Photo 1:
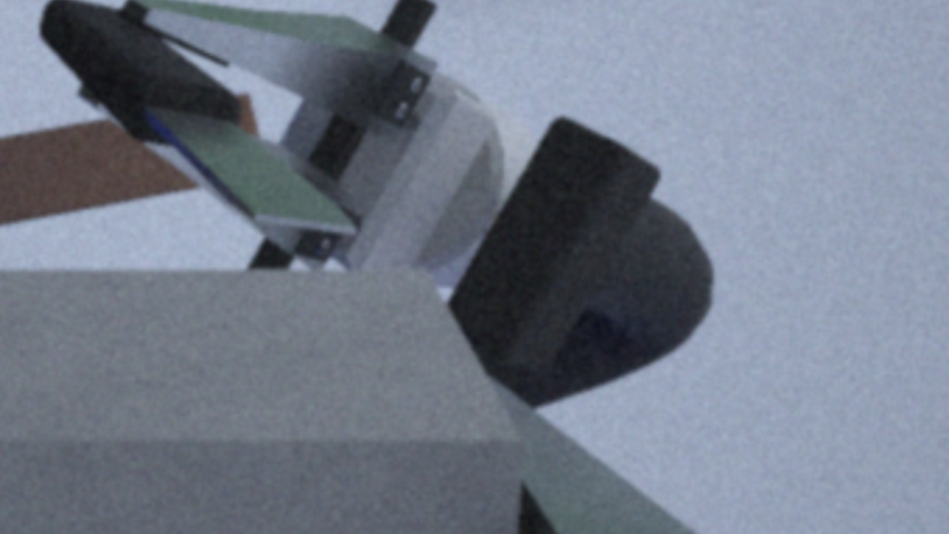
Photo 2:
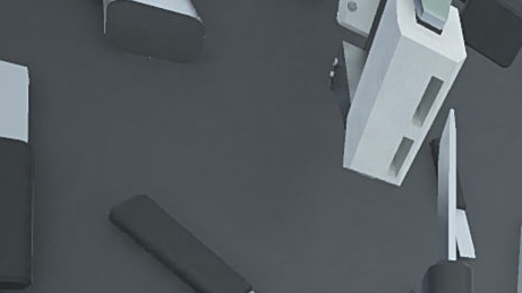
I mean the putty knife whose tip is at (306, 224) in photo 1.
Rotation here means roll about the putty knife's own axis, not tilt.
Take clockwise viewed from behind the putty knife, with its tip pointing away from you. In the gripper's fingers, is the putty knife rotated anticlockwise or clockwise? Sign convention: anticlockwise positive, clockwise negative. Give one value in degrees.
-14.2

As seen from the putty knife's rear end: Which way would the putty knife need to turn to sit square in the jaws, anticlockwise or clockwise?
Anticlockwise

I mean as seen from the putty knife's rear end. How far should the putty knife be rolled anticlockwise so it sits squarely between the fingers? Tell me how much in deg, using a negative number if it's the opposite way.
14.2

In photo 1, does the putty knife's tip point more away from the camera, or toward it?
Toward

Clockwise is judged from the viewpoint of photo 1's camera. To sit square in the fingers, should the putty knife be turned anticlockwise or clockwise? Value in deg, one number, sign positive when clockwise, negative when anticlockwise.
14.2
